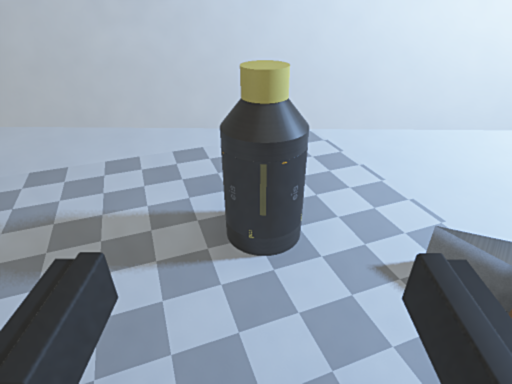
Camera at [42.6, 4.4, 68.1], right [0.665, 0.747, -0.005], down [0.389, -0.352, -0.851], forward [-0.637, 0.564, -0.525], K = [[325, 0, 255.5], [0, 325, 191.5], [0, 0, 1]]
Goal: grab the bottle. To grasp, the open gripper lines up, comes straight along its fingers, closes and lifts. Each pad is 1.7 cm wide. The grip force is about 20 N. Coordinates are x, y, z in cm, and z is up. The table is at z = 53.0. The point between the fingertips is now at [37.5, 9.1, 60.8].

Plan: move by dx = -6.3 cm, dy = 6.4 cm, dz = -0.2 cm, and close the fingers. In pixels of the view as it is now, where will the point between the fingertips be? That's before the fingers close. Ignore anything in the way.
[268, 153]

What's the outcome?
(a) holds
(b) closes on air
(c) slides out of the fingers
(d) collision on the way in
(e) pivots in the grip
b
